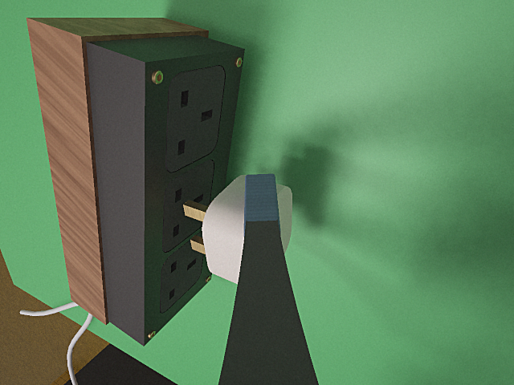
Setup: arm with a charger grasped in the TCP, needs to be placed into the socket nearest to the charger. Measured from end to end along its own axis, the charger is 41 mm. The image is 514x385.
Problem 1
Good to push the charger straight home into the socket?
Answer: Not yet. Tilt the charger's back end 6 degrees down in the image and 6 degrees away from the camera, pivoting on its leading end. Turn it 9 degrees clockwise, as seen from its back end. Move the charger 1 mm up in the image and 3 mm away from the camera. Then push it straight in.
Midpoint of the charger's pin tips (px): (201, 213)
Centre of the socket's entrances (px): (189, 205)
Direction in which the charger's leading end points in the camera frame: [-0.87, -0.26, 0.41]
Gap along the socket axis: 10 mm
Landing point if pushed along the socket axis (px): (186, 206)
